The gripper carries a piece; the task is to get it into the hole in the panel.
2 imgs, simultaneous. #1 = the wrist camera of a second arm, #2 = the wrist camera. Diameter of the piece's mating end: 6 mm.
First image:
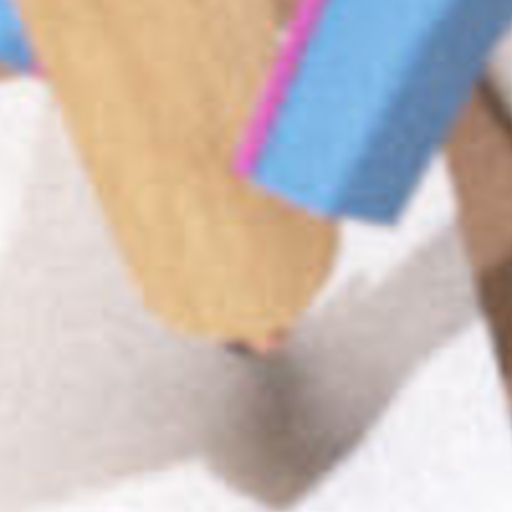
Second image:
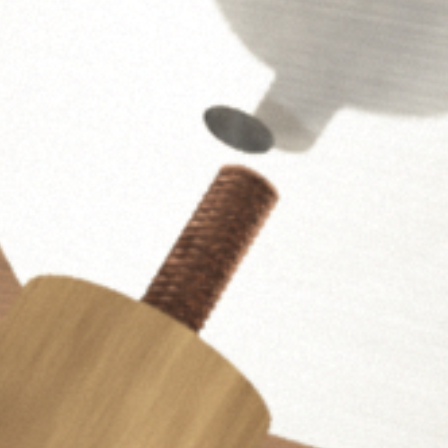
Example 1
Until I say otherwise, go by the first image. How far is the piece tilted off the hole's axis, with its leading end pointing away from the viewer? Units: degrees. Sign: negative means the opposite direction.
2

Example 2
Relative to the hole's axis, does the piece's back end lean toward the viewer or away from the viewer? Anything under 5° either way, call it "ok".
ok

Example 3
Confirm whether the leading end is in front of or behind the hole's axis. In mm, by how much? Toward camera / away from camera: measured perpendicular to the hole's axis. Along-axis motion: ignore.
in front, 2 mm

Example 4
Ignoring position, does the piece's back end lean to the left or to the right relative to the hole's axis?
left
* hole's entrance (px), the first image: (247, 330)
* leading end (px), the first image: (266, 328)
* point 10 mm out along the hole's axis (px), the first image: (236, 282)
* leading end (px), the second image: (250, 182)
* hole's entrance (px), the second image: (237, 130)
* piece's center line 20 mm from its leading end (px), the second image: (134, 375)
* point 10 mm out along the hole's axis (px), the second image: (188, 222)
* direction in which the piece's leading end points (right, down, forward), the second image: [0.52, -0.79, 0.32]
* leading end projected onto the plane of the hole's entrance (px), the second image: (266, 151)
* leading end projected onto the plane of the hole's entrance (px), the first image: (269, 344)
